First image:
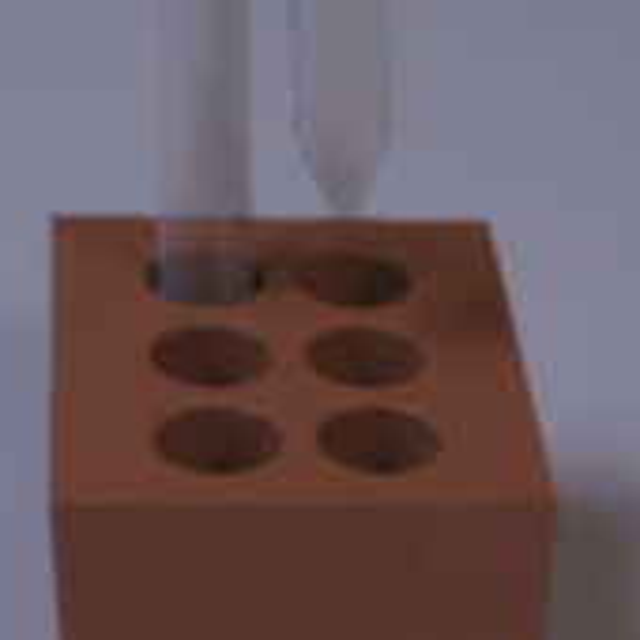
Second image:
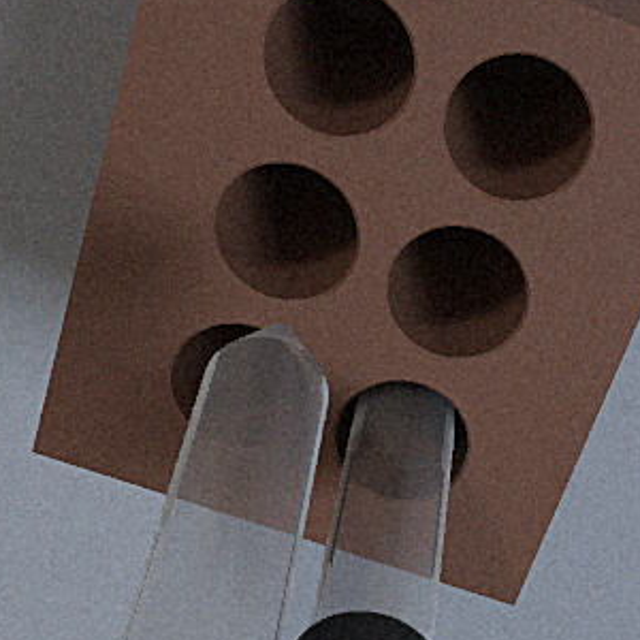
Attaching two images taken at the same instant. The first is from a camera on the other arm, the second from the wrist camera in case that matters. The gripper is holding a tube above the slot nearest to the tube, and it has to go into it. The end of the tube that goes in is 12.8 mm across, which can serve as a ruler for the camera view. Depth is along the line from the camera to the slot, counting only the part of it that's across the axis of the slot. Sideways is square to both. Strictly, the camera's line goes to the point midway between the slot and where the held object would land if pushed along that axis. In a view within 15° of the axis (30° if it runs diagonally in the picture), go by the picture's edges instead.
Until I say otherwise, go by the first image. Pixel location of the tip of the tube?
(344, 216)
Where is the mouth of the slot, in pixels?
(365, 354)
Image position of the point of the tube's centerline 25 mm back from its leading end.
(340, 27)
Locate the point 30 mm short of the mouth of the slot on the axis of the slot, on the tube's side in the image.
(371, 149)
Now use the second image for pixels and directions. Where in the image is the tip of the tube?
(279, 336)
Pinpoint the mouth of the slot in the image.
(285, 234)
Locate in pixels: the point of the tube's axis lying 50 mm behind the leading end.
(206, 627)
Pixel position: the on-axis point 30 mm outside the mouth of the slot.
(246, 341)
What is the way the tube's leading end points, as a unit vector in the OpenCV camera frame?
[0.00, -0.62, 0.78]
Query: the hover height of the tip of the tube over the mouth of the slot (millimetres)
18.5 mm
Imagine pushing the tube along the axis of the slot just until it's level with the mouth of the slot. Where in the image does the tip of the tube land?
(300, 271)
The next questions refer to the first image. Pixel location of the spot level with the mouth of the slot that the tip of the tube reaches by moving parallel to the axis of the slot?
(342, 339)
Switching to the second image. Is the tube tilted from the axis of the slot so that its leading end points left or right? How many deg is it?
left, 2°
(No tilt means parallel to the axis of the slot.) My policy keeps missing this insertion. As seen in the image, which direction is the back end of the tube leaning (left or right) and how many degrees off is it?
Right, 2 degrees
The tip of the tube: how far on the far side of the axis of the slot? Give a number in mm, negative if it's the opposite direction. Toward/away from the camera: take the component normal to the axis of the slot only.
3.7
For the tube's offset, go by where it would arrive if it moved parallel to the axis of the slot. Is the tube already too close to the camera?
No
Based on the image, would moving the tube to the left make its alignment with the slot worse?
No
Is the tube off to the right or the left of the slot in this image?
The right
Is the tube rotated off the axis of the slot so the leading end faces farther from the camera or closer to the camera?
closer
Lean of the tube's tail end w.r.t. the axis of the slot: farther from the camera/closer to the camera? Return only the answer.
farther
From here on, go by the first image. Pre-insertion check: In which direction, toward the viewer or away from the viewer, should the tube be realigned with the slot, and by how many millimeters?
Toward the viewer, 3.5 mm
